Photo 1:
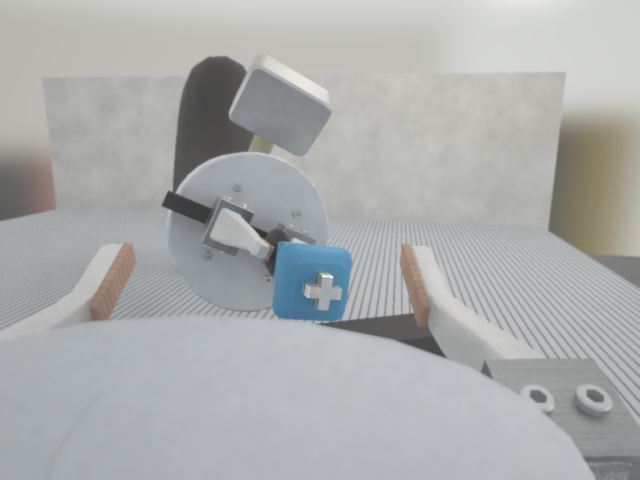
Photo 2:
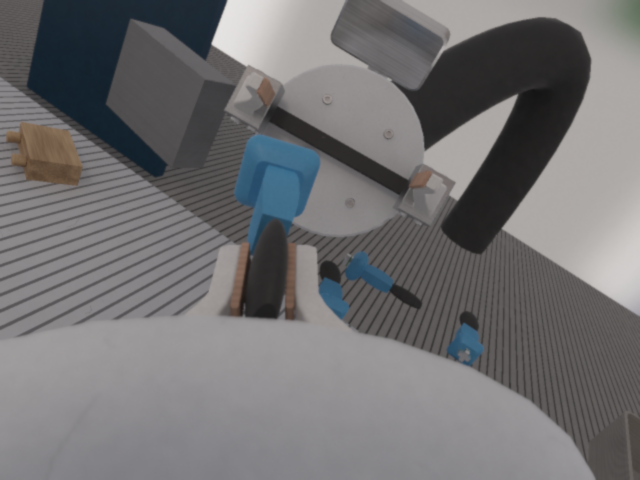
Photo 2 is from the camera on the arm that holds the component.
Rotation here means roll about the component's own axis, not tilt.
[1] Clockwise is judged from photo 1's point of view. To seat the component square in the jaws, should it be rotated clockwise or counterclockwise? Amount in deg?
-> 17 deg clockwise
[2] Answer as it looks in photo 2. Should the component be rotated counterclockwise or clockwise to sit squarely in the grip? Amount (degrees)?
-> 17 deg counterclockwise
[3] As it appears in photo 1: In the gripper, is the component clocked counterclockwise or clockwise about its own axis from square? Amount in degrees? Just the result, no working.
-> 17 deg counterclockwise
